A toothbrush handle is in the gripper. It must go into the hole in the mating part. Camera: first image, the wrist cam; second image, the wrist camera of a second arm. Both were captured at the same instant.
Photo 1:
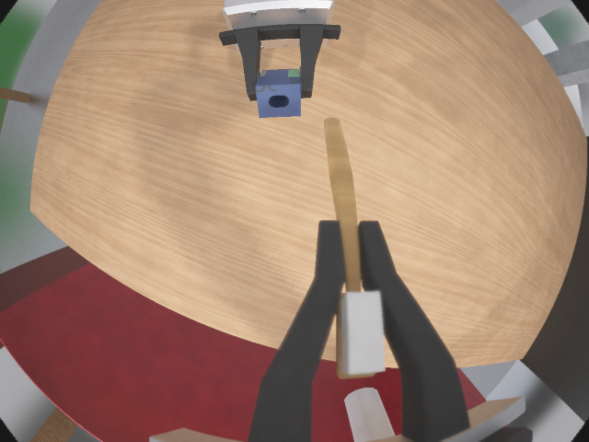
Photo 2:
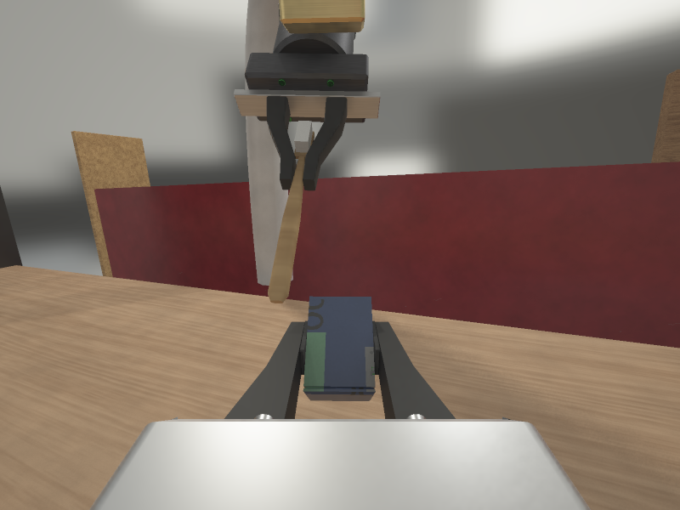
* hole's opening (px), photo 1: (278, 101)
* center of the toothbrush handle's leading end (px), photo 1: (331, 119)
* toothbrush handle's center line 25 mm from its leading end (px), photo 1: (335, 141)
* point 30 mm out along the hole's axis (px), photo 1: (275, 124)
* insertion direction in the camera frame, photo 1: [-0.01, -0.81, 0.58]
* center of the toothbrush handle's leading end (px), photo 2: (276, 301)
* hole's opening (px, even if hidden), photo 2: (340, 306)
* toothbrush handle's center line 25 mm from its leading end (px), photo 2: (284, 258)
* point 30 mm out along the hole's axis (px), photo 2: (341, 251)
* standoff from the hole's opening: 6 mm
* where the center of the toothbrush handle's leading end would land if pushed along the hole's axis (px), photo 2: (275, 313)
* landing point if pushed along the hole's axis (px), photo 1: (330, 115)

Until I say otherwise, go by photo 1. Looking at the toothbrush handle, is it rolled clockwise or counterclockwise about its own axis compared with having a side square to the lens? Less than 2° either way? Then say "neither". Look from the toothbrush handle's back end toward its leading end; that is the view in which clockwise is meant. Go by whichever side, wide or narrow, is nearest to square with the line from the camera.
clockwise

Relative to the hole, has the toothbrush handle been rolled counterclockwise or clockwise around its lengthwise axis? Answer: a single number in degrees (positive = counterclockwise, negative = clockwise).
0

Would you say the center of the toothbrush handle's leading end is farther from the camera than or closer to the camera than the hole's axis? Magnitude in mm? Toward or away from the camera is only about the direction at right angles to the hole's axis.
14 mm farther

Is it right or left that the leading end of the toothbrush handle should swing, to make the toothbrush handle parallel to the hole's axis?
left
